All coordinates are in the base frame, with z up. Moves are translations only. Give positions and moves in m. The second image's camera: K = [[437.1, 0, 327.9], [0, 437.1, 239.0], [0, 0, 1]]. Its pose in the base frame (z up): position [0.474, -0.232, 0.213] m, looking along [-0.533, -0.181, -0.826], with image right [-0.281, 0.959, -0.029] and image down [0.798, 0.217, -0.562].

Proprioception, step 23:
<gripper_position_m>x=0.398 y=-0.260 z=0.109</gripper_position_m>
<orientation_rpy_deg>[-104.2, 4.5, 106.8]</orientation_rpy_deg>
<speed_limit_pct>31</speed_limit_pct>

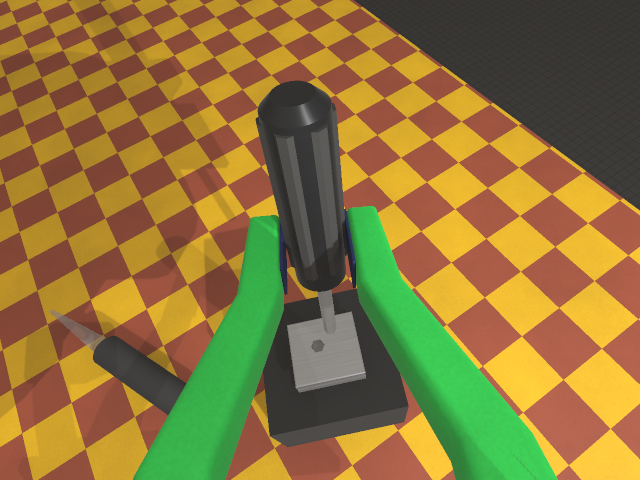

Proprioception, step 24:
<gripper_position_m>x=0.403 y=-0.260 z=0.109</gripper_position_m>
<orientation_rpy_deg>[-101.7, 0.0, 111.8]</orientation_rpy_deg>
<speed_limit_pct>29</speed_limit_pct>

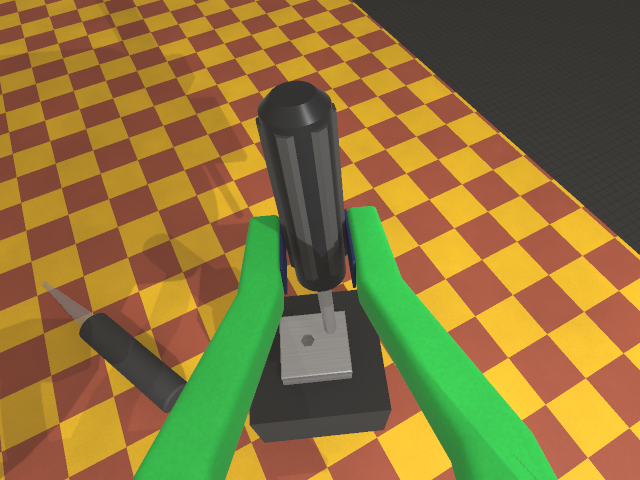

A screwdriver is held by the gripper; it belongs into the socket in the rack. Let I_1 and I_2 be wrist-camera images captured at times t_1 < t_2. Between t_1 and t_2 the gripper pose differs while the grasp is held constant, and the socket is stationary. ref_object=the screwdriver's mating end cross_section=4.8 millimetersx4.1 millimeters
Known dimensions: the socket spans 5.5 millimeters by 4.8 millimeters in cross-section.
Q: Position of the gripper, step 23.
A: x=0.398 y=-0.260 z=0.109
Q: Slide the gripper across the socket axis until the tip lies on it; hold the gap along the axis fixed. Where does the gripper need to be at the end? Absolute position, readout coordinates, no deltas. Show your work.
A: Now at x=0.403 y=-0.260 z=0.109
Move by x=0.004 y=-0.009 z=0.000
x: 0.403 + 0.004 = 0.407
y: -0.260 - 0.009 = -0.269
z: 0.109 + 0.000 = 0.109
So: x=0.407 y=-0.269 z=0.109
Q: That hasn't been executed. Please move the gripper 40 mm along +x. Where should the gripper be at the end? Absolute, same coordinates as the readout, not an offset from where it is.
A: x=0.443 y=-0.260 z=0.109
